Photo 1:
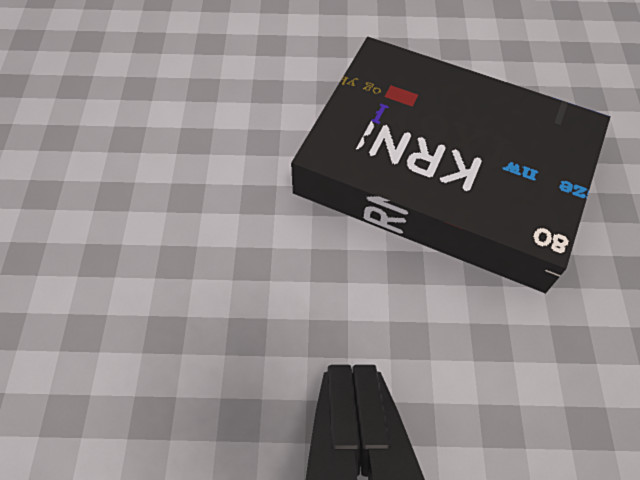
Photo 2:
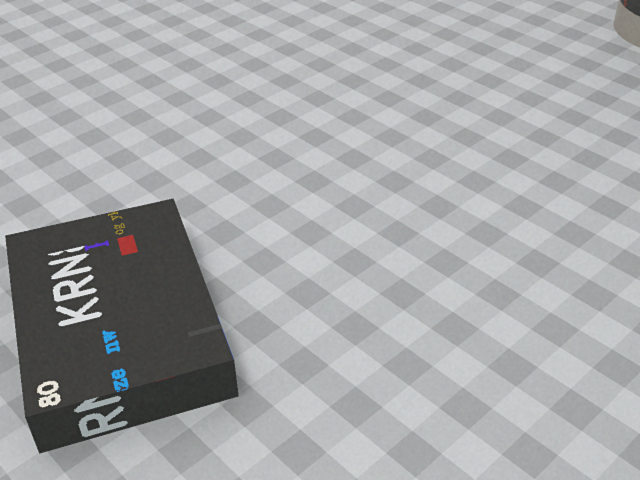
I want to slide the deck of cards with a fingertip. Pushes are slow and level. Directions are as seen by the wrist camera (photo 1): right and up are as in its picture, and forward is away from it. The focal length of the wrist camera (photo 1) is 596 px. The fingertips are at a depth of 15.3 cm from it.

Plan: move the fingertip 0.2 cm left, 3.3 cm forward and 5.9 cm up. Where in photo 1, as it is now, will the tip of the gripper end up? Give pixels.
(341, 164)

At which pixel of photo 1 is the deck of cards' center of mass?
(449, 155)

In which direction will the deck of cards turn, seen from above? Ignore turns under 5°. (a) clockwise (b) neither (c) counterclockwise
a

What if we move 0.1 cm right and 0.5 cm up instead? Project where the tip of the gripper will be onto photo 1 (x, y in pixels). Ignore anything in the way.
(357, 359)
